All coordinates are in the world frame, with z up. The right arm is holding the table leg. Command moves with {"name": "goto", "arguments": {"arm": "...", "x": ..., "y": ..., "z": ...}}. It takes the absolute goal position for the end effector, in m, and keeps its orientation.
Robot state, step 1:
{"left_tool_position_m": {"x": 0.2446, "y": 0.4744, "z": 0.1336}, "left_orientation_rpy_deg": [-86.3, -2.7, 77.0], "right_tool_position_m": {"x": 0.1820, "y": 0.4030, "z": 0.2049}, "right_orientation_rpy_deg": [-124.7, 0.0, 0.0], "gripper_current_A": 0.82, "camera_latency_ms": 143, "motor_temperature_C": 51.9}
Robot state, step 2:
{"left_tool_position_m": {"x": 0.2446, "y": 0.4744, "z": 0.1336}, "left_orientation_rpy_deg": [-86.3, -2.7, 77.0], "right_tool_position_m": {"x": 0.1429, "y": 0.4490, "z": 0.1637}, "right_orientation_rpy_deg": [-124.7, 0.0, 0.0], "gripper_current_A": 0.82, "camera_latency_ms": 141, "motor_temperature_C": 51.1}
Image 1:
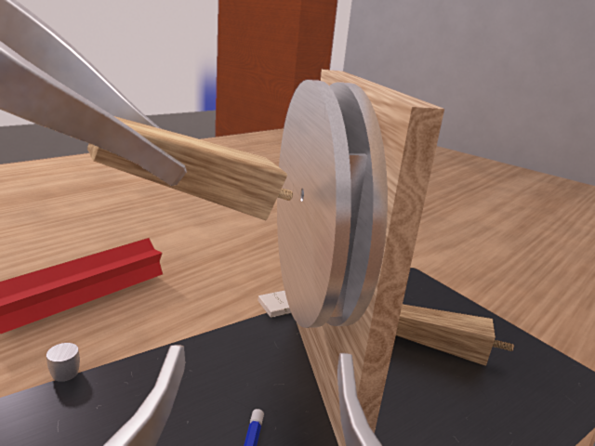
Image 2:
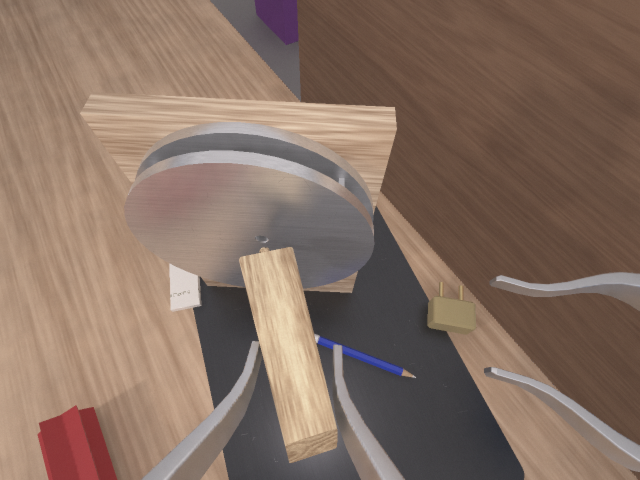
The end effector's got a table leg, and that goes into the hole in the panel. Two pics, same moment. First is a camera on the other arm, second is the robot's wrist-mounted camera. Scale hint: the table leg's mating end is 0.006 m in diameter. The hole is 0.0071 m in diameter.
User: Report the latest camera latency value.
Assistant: 141 ms
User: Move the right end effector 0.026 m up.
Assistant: {"name": "goto", "arguments": {"arm": "right", "x": 0.1429, "y": 0.4490, "z": 0.1897}}
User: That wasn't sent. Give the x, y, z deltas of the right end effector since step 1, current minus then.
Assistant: {"x": -0.0391, "y": 0.0460, "z": -0.0412}
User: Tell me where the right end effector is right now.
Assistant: {"x": 0.1429, "y": 0.4490, "z": 0.1637}
